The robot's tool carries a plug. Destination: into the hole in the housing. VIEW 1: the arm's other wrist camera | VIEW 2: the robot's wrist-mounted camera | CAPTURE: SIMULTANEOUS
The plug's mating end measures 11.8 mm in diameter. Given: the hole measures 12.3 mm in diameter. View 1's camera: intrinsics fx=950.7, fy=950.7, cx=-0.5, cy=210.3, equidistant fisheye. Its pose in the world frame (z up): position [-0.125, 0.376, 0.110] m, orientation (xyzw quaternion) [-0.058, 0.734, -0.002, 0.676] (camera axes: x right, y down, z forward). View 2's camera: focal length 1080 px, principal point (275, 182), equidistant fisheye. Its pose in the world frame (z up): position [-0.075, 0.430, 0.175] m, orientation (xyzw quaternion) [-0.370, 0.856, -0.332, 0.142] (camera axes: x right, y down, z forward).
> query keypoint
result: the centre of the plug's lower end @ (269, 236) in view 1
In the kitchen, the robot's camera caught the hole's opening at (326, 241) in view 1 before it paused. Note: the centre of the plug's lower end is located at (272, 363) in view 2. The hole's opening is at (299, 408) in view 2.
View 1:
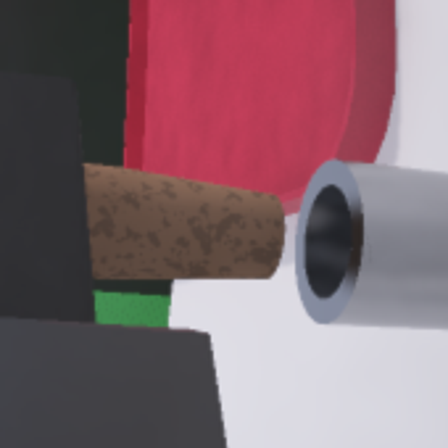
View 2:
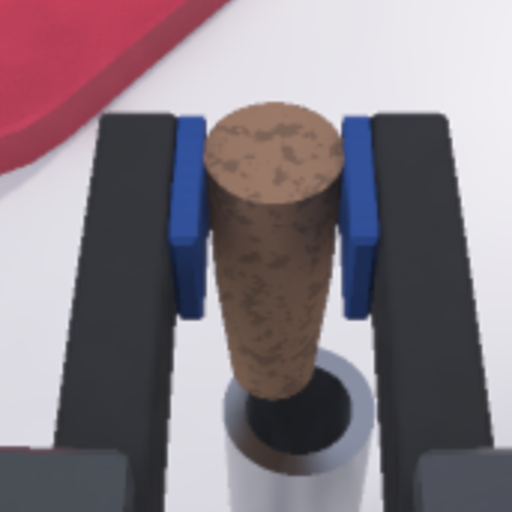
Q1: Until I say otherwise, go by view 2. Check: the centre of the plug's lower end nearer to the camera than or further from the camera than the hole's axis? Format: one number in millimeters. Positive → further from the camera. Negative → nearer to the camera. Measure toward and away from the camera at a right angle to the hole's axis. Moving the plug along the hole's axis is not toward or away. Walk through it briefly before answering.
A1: View 2: leading end at (272, 363), hole at (299, 408)
View 1: leading end at (269, 236), hole at (326, 241)
Let g be the gap along the axis, d the offset away from view 2's camera, and s the offset to the right in view 2
s ≈ -3.1 mm
In view 2 it looks 4.9 mm out along the axis: 0.51 g + 0.86 d + 0.02 s = 4.9
In view 1 it looks 6.4 mm out along the axis: 0.91 g + 0.27 d - 0.32 s = 6.4
Solving: g = 5.1 mm, d = 2.7 mm
=> 2.7
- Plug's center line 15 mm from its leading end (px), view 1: (137, 225)
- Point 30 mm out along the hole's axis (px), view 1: (51, 219)
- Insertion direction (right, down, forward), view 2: [0.00, 0.67, 0.74]
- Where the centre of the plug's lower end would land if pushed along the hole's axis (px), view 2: (272, 387)
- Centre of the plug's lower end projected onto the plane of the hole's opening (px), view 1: (311, 240)
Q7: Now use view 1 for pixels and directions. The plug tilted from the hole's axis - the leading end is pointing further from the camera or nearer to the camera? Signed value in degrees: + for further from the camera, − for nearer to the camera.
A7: 0
